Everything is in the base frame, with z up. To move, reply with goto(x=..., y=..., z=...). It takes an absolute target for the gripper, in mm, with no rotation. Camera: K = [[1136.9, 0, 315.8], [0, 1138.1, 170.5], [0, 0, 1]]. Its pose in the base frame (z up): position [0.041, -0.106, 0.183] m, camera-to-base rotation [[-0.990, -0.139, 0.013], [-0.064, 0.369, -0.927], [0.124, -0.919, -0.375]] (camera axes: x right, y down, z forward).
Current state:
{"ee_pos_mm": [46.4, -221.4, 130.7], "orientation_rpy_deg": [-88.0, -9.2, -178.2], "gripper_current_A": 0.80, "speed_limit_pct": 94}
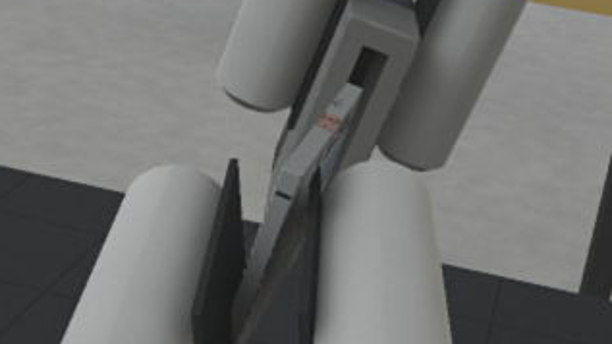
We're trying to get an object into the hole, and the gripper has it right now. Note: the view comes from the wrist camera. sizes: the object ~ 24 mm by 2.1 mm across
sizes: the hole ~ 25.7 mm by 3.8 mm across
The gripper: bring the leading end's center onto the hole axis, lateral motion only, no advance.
goto(x=44.4, y=-221.5, z=130.5)
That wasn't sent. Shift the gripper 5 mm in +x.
goto(x=51.4, y=-221.4, z=130.7)
